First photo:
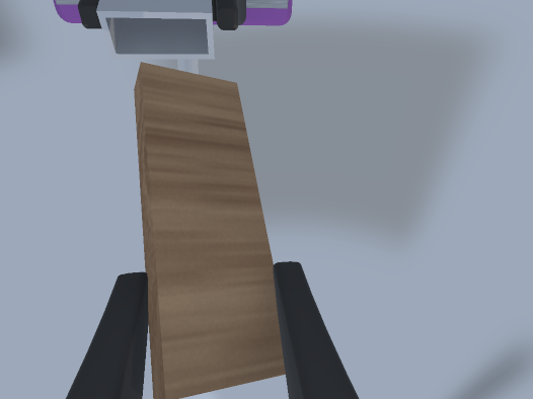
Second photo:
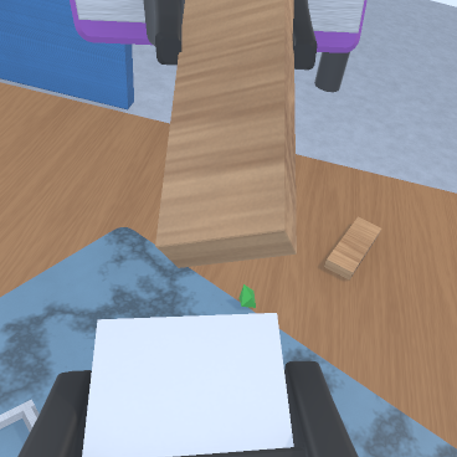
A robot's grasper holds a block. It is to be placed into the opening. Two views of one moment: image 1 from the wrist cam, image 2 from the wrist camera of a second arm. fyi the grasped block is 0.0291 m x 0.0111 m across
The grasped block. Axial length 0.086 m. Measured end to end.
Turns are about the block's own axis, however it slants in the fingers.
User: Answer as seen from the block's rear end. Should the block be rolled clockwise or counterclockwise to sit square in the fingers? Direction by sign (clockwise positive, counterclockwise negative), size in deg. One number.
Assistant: -22.3
